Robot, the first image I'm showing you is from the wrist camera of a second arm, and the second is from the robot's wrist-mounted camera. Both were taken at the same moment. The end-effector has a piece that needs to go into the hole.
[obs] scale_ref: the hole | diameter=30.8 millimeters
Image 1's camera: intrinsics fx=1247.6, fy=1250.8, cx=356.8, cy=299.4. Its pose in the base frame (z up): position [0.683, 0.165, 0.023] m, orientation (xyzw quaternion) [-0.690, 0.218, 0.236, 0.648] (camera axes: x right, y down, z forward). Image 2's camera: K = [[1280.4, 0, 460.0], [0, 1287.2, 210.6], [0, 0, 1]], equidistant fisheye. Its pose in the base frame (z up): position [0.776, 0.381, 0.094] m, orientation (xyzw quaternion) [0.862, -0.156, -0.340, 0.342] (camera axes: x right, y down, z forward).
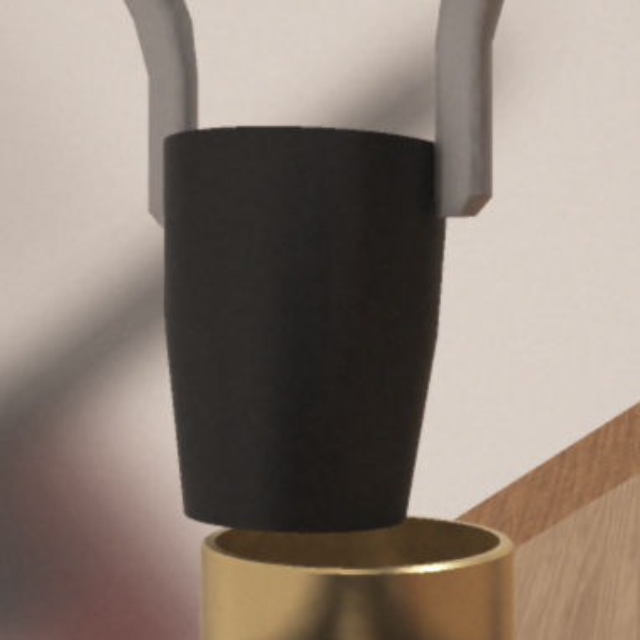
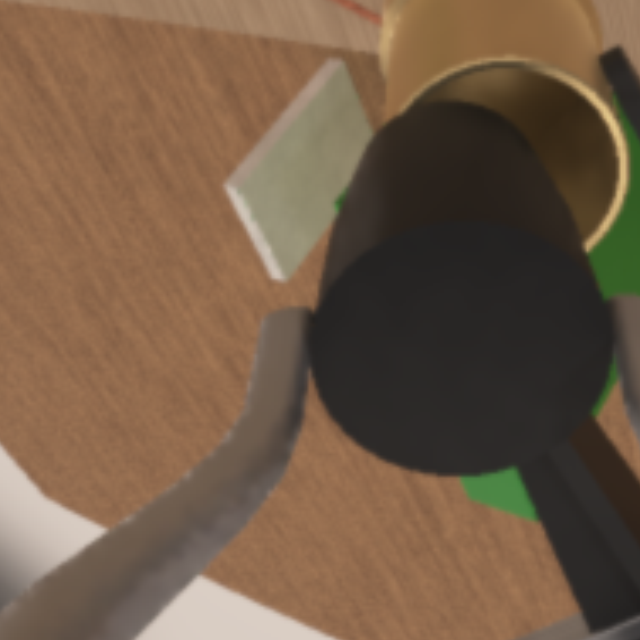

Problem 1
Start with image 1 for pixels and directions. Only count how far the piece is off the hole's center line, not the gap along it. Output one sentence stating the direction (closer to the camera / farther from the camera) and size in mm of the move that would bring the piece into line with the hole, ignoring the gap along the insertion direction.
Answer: Move it 3.6 mm closer to the camera.
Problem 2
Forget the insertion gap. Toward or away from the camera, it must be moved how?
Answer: Toward the camera
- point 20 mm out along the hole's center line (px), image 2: [514, 251]
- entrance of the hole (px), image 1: [357, 538]
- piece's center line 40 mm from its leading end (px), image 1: [307, 154]
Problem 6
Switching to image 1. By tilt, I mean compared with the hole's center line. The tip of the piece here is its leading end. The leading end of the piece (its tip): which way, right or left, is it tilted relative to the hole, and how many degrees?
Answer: Left, 2°
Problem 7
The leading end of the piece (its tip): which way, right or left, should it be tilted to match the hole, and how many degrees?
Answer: Right, 2°
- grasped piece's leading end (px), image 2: [448, 186]
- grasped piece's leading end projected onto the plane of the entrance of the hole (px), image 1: [295, 532]
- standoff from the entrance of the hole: 2.0 mm
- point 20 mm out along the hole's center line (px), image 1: [357, 352]
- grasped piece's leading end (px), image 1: [295, 514]
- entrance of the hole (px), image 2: [505, 175]
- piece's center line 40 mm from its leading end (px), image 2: [462, 354]
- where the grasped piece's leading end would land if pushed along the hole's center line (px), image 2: [448, 179]
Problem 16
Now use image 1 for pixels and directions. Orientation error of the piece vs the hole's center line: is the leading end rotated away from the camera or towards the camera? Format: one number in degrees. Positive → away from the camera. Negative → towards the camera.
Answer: 0
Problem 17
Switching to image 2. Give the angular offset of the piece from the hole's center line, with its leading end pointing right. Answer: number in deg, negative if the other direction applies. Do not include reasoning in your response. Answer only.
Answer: -1
